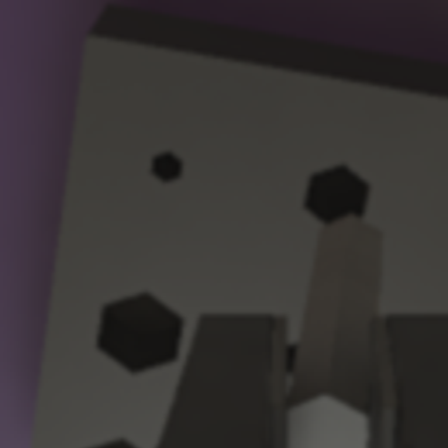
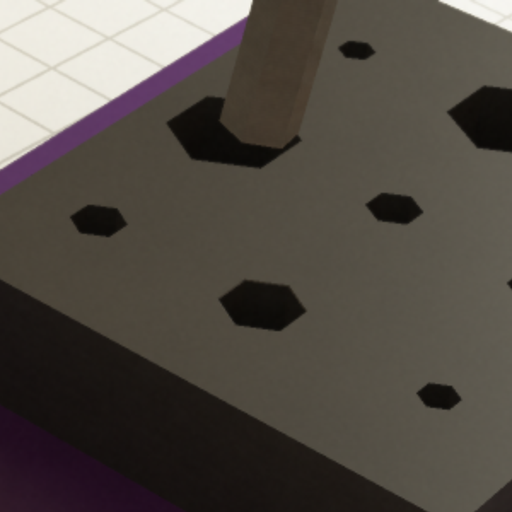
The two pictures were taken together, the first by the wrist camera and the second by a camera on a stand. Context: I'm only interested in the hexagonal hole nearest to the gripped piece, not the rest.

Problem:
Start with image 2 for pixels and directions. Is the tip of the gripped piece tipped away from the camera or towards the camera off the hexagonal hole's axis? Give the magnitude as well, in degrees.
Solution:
Towards, 3°

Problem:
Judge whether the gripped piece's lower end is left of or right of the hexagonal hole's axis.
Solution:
Left

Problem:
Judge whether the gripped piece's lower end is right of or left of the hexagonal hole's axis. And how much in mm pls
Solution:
Left, 3 mm

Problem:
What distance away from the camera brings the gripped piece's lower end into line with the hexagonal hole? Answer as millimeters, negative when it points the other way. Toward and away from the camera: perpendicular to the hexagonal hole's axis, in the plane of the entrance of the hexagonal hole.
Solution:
+5

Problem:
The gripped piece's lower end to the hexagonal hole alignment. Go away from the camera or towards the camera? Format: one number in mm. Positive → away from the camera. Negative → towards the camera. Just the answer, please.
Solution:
+5

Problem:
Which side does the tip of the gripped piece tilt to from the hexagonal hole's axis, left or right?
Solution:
Left

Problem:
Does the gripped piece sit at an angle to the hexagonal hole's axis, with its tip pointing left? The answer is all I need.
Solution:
Yes

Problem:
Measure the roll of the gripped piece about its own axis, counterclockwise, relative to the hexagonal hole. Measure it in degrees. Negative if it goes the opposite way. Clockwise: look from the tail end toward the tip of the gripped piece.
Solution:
+10

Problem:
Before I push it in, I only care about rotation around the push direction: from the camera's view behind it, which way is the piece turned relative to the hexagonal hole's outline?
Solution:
Counterclockwise
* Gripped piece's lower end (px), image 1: (351, 246)
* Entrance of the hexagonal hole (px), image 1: (336, 196)
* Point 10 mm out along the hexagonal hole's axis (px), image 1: (338, 219)
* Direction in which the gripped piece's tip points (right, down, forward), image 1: [0.11, -0.40, 0.91]
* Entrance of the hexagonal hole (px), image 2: (262, 304)
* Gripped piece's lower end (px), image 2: (259, 127)
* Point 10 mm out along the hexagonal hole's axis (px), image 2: (268, 248)
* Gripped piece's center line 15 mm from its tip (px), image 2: (286, 30)
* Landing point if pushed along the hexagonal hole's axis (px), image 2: (236, 323)
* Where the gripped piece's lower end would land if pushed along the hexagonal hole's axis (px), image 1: (343, 164)

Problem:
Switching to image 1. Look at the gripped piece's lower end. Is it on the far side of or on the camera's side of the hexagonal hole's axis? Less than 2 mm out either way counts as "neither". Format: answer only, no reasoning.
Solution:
Camera's side

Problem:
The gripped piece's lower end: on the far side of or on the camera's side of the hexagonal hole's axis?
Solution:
Camera's side
